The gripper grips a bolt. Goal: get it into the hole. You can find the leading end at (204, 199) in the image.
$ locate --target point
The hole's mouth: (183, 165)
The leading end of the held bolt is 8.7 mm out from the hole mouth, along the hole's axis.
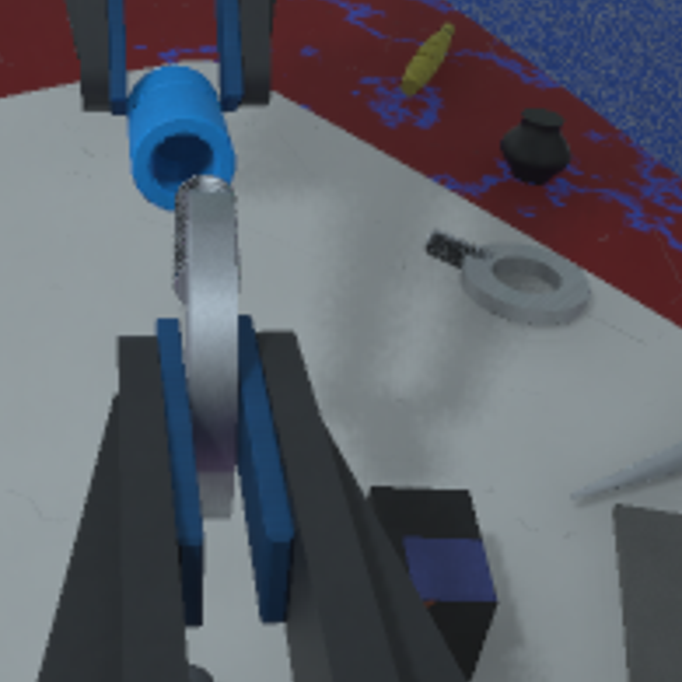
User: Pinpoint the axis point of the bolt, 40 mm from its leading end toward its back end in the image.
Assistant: (209, 416)
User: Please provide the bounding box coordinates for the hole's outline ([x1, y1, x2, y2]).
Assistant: [151, 135, 215, 195]
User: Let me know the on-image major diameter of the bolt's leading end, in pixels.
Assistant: 60 px
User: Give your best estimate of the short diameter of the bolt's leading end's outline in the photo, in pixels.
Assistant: 49 px
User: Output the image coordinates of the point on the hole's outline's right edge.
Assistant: (215, 159)
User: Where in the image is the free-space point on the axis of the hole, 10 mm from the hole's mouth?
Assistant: (189, 194)
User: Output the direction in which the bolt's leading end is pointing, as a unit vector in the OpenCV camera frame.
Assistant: [0.05, -0.61, 0.79]
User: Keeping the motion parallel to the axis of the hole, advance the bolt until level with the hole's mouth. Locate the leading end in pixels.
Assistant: (199, 173)
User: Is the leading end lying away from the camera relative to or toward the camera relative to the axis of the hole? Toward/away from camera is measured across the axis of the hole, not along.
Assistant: Away
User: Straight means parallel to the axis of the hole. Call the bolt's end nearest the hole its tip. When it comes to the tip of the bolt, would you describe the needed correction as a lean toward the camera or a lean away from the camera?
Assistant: Away
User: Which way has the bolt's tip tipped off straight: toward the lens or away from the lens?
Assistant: Toward the lens, by 10°.
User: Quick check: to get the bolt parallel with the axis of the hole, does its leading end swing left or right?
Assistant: Left
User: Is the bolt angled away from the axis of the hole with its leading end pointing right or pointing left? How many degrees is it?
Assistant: Right, 6°
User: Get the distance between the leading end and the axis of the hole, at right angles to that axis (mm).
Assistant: 2.4 mm
